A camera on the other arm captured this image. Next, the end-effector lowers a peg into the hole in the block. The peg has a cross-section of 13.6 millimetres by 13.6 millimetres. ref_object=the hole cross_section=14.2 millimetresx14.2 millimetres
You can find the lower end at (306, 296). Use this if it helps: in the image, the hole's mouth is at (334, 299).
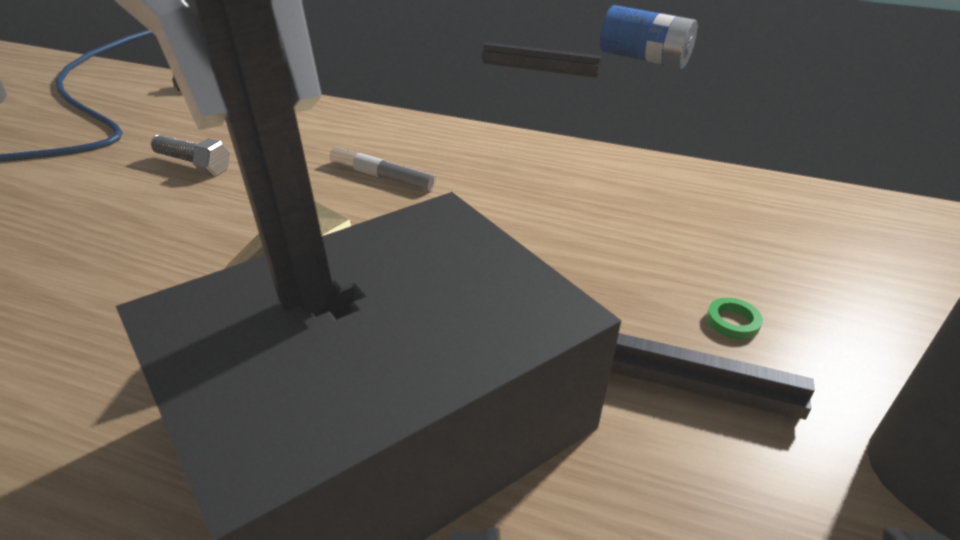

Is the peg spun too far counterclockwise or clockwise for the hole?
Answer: Clockwise
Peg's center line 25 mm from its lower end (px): (287, 219)
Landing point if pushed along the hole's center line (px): (308, 307)
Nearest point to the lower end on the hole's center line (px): (332, 288)

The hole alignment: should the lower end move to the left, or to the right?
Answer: Right

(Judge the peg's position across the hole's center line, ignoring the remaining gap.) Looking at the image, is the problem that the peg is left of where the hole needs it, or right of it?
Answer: It's left of it.

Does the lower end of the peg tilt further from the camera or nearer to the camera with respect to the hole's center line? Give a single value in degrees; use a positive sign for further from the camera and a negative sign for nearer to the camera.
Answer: +2

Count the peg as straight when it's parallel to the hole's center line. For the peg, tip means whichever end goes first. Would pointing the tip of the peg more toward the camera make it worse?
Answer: No

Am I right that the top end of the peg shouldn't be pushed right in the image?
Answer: No
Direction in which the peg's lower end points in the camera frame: [0.01, 0.76, 0.65]
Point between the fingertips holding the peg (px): (260, 113)

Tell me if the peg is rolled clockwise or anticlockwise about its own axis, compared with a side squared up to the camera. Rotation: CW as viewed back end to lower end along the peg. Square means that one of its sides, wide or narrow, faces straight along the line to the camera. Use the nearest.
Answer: Anticlockwise

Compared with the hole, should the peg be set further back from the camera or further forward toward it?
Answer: Further back

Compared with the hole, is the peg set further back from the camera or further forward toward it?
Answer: Further forward
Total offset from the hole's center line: 7.3 mm
